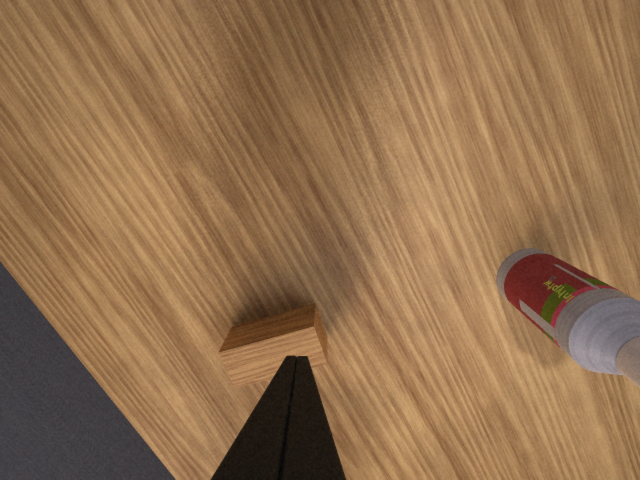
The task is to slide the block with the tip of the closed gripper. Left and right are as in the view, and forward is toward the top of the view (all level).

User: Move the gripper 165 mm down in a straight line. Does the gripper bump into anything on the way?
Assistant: No
